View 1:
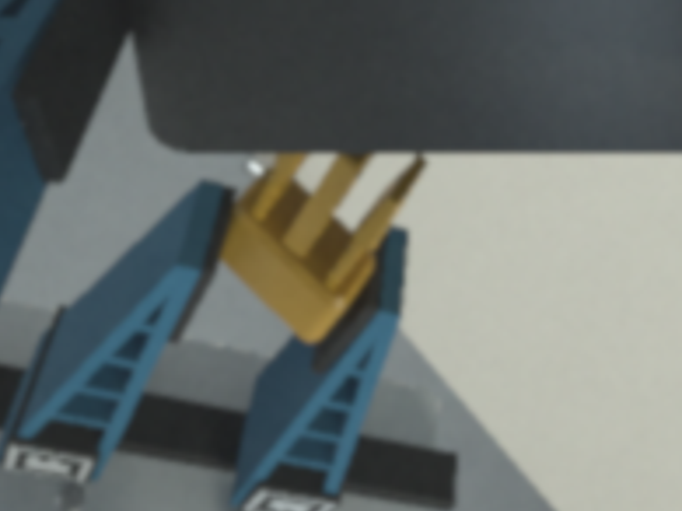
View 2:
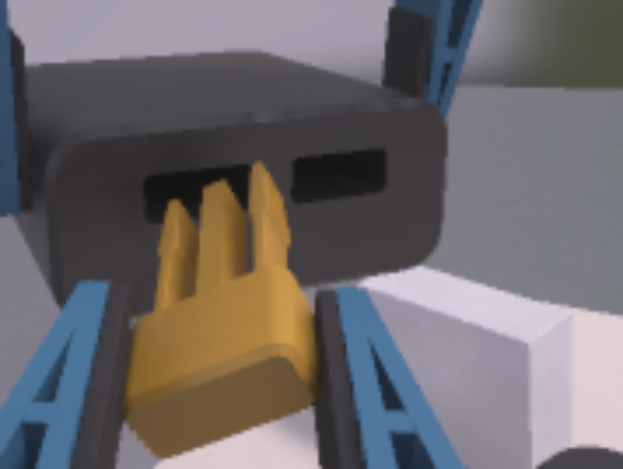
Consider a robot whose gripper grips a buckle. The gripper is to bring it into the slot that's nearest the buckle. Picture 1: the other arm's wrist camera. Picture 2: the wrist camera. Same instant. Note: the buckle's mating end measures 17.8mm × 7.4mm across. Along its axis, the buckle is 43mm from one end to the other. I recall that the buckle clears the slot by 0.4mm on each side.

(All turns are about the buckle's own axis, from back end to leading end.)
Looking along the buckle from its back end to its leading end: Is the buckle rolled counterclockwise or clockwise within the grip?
Counterclockwise
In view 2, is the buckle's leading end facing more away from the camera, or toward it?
Away
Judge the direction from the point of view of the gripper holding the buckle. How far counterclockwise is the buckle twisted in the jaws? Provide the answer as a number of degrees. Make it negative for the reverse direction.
29
